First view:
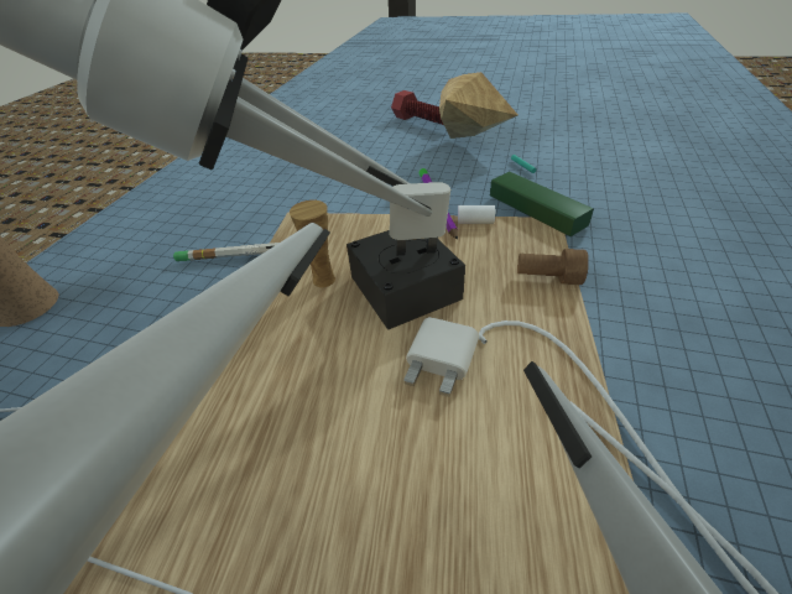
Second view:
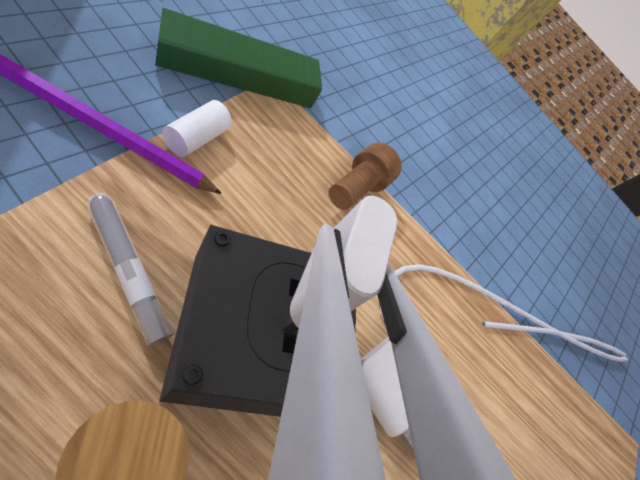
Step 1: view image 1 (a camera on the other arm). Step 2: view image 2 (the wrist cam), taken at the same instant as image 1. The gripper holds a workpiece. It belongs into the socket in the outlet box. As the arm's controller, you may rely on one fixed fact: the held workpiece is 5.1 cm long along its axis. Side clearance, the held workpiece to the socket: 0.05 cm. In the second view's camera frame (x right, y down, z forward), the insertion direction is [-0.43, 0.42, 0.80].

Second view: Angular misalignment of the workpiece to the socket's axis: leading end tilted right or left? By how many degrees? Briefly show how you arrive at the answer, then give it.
Leading end at (298, 302)
50 mm back along its center line: (371, 241)
If it were straight, that would be at (364, 249)
The difference has a component of 8.3 px right
At about 3.01 px/mm, that's 8.3 / 3.01 = 2.8 mm
Its back end leans asin(2.8 / 50) = 3° that way, so its leading end points left
Answer: Left, 3°

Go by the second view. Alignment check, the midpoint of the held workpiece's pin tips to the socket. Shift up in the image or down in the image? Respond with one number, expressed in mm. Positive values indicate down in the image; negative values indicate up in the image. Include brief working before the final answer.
Leading end at (298, 302), socket at (292, 314)
Gap along the axis ≈ 1.3 mm
Pushed straight in, it lands at (296, 303)
Its miss has a component of 12.2 px up in the image
Scale that way ≈ 2.49 px/mm
Offset = 12.2 / 2.49 = 4.9 mm
Answer: 4.9

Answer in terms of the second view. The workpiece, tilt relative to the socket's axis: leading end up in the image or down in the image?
Down

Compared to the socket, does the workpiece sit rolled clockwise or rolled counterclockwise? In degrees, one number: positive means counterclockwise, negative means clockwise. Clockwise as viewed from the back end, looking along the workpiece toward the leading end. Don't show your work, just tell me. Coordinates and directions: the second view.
-17

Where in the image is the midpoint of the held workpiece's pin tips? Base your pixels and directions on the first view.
(415, 253)

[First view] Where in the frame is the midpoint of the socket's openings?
(408, 255)

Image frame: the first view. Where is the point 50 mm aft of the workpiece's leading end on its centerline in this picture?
(420, 189)

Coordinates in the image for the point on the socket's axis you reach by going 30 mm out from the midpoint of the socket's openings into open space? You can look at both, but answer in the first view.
(407, 219)

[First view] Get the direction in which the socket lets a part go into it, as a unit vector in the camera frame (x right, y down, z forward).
[0.06, 0.74, 0.68]

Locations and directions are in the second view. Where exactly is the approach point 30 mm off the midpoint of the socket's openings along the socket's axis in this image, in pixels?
(327, 289)

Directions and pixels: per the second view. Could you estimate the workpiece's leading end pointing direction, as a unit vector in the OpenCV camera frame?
[-0.48, 0.47, 0.74]

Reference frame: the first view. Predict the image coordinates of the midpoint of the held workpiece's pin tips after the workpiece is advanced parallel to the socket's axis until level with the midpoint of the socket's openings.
(415, 254)
